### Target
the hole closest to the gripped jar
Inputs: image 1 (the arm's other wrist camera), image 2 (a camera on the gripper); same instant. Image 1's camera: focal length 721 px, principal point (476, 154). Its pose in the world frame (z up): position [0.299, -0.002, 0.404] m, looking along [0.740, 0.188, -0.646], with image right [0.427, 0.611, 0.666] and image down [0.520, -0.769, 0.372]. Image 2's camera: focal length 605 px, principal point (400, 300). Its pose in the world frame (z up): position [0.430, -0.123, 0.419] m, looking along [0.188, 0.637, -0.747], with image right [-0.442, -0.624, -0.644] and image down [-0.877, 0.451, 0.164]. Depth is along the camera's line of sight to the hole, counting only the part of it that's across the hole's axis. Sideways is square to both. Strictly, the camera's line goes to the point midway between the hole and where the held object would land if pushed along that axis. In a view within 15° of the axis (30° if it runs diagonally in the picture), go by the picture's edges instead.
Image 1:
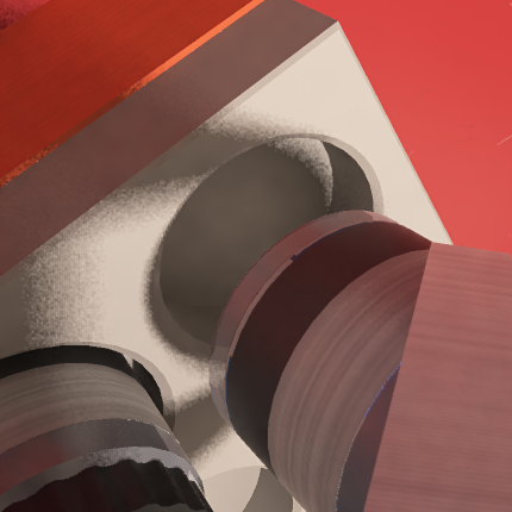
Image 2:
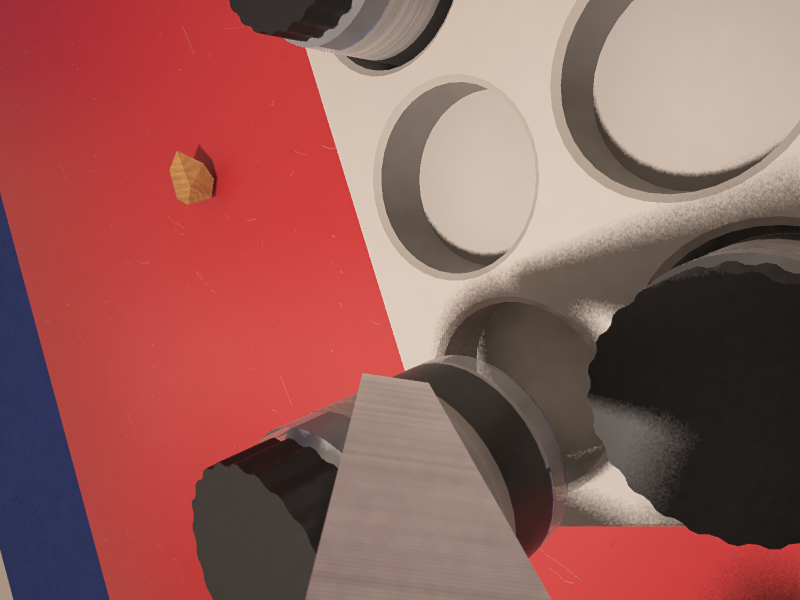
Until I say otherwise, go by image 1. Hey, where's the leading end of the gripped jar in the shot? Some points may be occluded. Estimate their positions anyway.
(322, 322)
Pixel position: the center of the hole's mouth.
(281, 249)
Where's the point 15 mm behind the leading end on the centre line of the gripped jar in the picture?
(365, 356)
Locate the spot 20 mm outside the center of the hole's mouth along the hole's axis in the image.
(324, 289)
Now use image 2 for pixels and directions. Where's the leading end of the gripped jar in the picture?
(478, 451)
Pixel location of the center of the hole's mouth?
(515, 397)
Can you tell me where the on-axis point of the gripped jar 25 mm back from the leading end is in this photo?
(412, 494)
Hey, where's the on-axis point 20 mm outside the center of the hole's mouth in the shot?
(479, 418)
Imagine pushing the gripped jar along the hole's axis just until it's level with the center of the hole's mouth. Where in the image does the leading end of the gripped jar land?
(538, 412)
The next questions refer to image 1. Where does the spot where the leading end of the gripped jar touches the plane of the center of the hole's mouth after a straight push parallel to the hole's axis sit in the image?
(251, 252)
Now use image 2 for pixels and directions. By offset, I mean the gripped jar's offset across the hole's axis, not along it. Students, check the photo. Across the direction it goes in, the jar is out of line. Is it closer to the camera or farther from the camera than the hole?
Closer
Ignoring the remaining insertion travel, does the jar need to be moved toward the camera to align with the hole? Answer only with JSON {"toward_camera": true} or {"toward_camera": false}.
{"toward_camera": false}
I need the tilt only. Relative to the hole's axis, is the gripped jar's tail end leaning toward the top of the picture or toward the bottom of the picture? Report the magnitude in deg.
1 deg down
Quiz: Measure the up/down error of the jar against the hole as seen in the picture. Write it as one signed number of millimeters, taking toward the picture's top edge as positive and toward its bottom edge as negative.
-7.2 mm
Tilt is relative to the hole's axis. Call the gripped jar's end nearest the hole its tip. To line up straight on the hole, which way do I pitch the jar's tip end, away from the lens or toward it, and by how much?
Away from the lens, 5°
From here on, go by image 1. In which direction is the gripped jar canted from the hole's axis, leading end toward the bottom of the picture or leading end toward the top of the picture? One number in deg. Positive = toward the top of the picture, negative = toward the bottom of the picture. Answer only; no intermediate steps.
-4
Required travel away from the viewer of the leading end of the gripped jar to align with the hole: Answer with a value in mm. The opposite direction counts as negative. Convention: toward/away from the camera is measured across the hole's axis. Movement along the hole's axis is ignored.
6.1
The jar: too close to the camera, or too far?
Too close
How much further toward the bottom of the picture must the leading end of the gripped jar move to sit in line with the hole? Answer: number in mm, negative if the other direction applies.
-5.4
